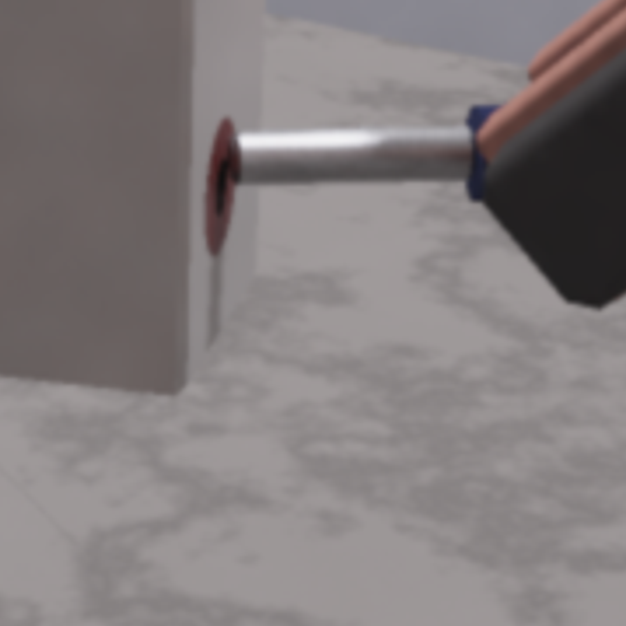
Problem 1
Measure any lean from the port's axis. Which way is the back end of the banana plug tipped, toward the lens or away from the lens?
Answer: Away from the lens

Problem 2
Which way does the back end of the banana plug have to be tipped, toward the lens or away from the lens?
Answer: Toward the lens

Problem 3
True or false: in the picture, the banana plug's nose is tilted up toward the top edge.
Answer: False

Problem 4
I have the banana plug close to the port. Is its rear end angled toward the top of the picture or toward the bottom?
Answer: Top

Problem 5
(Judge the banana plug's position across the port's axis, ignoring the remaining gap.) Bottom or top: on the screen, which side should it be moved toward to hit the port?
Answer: bottom

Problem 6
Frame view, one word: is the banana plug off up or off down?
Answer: up
